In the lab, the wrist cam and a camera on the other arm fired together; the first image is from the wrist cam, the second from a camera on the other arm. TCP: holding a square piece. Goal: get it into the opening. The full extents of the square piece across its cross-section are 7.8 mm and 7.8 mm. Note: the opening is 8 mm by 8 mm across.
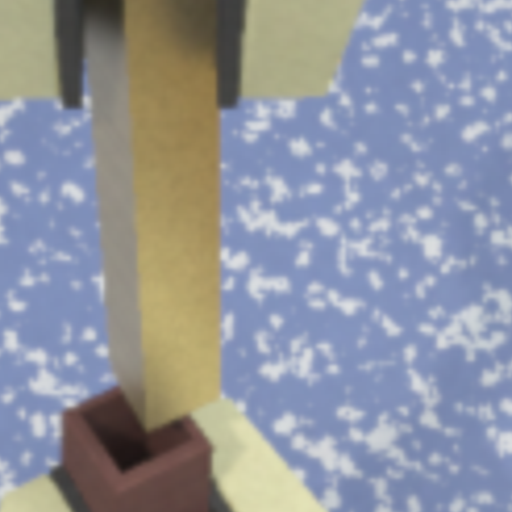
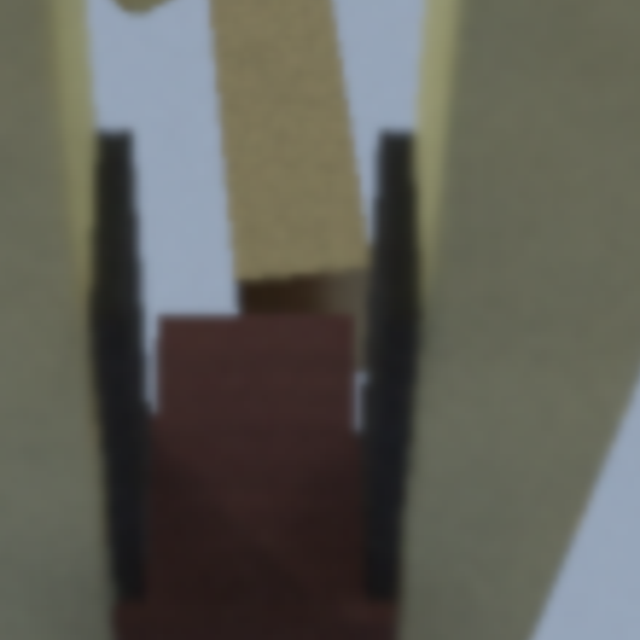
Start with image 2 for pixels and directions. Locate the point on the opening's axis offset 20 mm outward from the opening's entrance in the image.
(255,155)

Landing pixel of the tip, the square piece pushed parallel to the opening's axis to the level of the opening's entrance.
(308,381)

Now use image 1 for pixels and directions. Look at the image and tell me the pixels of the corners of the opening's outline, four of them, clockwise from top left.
(79,413), (150,379), (194,439), (121,474)

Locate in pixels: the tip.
(165,384)

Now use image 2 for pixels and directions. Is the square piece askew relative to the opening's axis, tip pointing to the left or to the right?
right

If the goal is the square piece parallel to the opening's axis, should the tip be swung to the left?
yes

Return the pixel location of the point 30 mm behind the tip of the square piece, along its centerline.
(270,20)

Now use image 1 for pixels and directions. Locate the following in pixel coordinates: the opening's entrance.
(136,426)

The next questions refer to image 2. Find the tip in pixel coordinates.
(307,326)

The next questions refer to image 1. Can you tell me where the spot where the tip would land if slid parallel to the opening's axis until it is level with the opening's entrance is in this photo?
(163,413)

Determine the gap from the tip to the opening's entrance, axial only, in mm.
4.5 mm

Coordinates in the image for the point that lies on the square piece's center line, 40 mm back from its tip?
(153,72)

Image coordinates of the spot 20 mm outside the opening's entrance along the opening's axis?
(143,286)

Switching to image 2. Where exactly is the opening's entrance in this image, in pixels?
(255,381)
